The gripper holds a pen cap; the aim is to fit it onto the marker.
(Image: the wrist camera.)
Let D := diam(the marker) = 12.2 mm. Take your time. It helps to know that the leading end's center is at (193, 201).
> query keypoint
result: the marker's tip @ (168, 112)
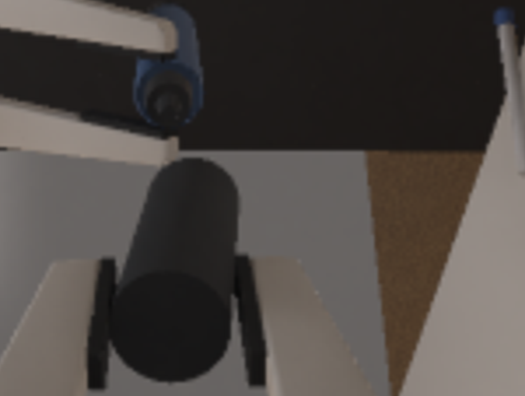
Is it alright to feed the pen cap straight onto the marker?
No. Swing the pen cap's tail end 4.9° right, pivoting on its leading end. Shift the pen cap 4.4 mm left and 0.7 mm up in the image. Then guide it straight on.
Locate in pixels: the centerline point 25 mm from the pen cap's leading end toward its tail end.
(183, 254)
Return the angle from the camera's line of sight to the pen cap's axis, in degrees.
19.8
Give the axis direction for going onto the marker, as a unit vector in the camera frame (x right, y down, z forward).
[-0.02, -0.30, 0.95]
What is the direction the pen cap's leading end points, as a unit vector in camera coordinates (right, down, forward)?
[0.07, -0.31, 0.95]
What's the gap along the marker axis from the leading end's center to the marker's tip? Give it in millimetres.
Hard to tell from nearly end-on: probably 41 to 67 mm. A side view would settle it.
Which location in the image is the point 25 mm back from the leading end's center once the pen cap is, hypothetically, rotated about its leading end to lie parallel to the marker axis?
(197, 253)
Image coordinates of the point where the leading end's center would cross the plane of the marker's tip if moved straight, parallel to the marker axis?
(187, 115)
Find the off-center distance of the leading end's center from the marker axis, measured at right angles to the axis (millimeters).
4.4
